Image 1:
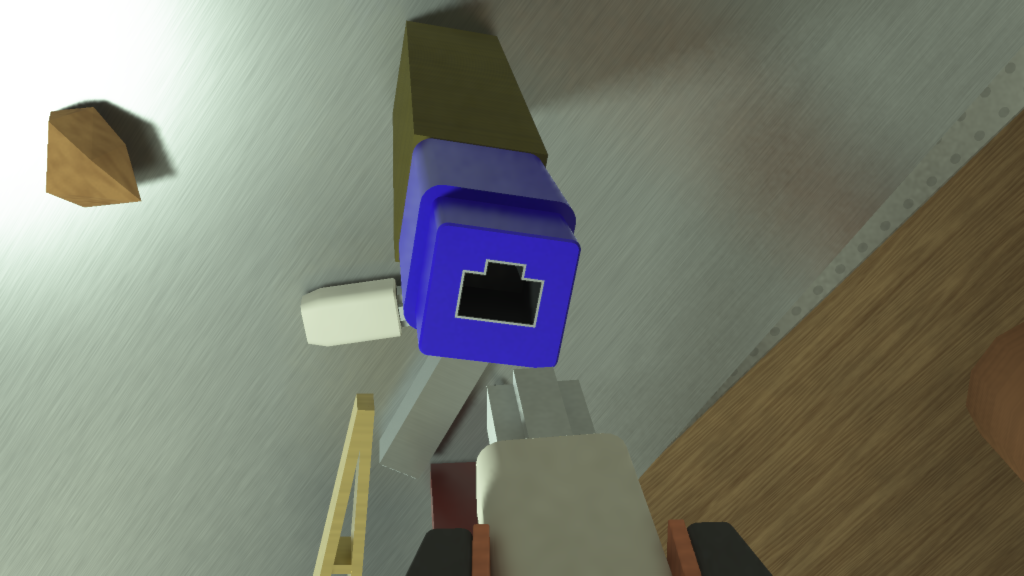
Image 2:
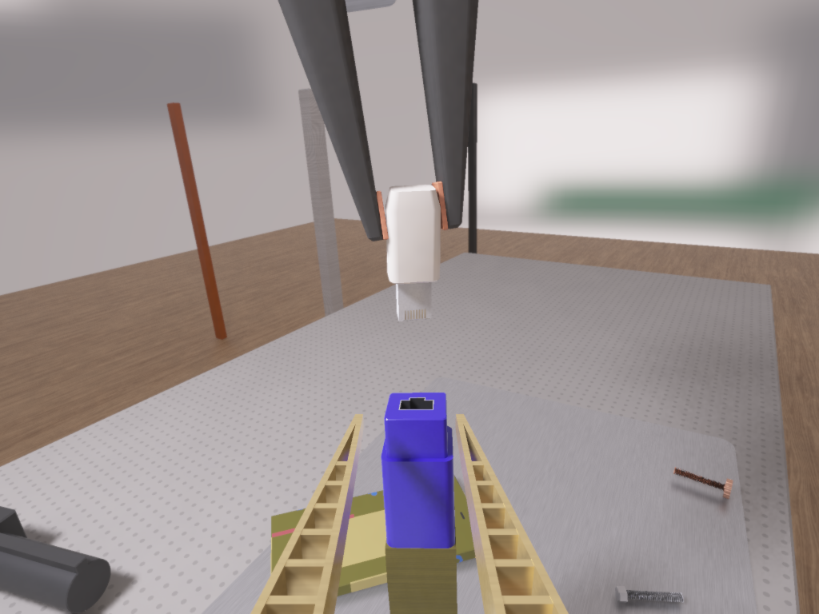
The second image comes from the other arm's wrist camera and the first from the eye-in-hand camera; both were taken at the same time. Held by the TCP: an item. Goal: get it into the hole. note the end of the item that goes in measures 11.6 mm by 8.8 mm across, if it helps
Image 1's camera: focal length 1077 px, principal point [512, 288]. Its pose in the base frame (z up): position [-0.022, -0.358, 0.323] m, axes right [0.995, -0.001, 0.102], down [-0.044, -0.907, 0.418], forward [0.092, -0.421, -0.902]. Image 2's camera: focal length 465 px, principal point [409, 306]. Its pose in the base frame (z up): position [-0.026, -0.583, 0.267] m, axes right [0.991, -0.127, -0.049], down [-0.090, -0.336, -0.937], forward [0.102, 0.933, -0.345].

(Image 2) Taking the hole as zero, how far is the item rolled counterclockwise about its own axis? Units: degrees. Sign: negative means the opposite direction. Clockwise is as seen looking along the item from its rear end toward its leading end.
11

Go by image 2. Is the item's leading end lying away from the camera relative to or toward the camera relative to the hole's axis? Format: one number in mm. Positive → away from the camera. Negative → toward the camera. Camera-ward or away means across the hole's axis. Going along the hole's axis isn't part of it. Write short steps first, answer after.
Image 2: leading end at [413, 316], hole at [416, 404]
Image 1: leading end at [532, 403], hole at [499, 298]
Let g be the gap along the axis, d the offset away from image 2's camera, and s the offset to the right in image 2
s ≈ 0.4 mm
In image 2 it looks 31.2 mm out along the axis: 0.89 g + 0.45 d = 31.2
In image 1 it looks 13.9 mm out along the axis: 0.36 g - 0.86 d + 0.35 s = 13.9
Solving: g = 35.6 mm, d = -1.1 mm
Answer: -1.1

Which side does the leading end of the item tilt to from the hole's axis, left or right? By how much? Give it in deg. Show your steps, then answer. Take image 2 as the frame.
Leading end at [413, 316]
30 mm back along its center line: [412, 234]
If it were straight, that would be at [410, 232]
The difference has a component of 2.3 px right
At about 2.96 px/mm, that's 2.3 / 2.96 = 0.8 mm
Its rear end leans asin(0.8 / 30) = 2° that way, so its leading end points left
Answer: left, 2°

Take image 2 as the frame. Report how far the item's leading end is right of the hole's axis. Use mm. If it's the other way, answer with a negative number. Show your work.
Leading end at [413, 316], hole at [416, 404]
Gap along the axis ≈ 35.5 mm
Pushed straight in, it lands at [417, 406]
Its miss has a component of 1.1 px right
Scale that way ≈ 2.63 px/mm
Offset = 1.1 / 2.63 = 0.4 mm
Answer: 0.4

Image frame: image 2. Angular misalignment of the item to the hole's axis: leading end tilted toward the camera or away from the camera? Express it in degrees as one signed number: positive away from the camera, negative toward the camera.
9

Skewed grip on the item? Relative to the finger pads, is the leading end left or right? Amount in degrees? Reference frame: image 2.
left, 6°
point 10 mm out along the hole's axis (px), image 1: [506, 322]
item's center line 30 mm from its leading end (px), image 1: [573, 571]
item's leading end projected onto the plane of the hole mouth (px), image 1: [501, 305]
